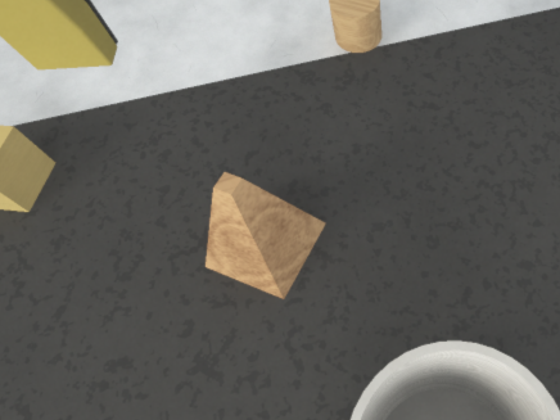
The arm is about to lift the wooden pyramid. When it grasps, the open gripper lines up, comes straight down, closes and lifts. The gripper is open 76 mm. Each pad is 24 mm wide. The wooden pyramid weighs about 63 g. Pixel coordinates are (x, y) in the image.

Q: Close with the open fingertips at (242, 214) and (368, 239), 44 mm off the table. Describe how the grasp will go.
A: A finger hits the wooden pyramid on the way in.
